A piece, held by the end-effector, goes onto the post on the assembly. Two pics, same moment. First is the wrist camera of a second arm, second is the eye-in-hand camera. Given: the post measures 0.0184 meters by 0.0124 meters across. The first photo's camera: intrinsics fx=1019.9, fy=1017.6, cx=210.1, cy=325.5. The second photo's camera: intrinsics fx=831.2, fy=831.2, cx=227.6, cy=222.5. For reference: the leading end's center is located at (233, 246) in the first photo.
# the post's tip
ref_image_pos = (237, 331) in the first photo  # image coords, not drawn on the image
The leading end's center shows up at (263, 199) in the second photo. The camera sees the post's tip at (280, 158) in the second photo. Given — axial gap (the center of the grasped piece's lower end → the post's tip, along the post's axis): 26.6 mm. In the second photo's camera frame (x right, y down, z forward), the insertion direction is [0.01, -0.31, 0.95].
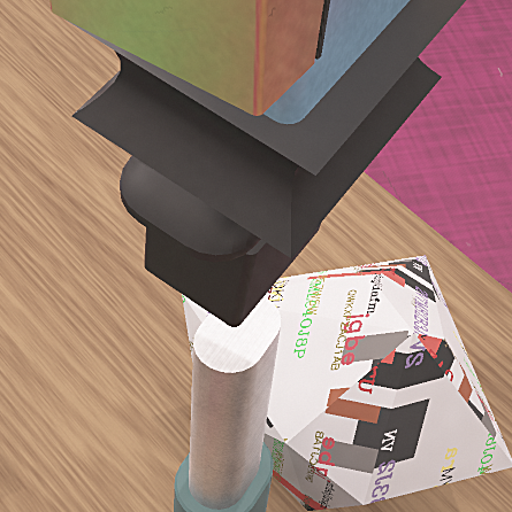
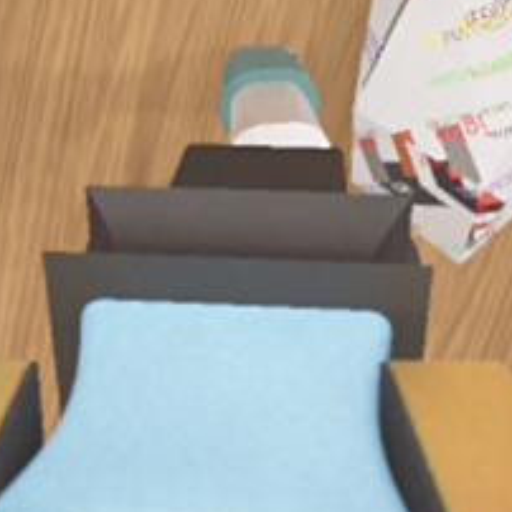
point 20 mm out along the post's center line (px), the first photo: (244, 258)
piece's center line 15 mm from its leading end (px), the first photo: (244, 189)
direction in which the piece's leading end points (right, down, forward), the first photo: [-0.08, 0.47, 0.88]
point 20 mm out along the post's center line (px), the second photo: (286, 187)
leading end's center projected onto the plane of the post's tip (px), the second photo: (258, 158)
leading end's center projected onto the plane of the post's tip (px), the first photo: (225, 345)
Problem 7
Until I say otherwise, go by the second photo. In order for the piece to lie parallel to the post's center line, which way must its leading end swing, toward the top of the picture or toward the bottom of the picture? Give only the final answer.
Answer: down
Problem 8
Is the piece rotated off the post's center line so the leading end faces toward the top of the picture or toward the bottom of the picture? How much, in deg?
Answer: 7° up
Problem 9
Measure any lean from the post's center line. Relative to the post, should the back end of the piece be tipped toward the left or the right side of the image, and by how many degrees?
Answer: Toward the right side, 5 degrees
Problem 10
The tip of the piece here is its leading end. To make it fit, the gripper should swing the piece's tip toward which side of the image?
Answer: Left
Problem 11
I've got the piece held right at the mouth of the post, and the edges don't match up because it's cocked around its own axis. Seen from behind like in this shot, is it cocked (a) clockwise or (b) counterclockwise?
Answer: a
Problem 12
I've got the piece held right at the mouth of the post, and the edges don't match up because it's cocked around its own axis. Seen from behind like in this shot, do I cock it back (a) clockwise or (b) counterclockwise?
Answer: b
